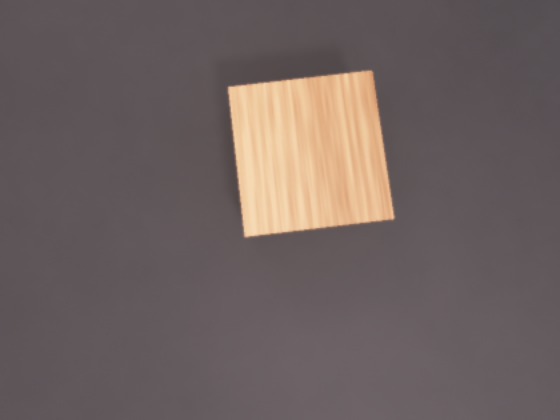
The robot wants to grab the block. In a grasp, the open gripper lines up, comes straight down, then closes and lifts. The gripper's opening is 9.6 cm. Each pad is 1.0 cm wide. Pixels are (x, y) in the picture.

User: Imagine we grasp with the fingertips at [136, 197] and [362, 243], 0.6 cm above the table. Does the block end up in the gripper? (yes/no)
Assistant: no
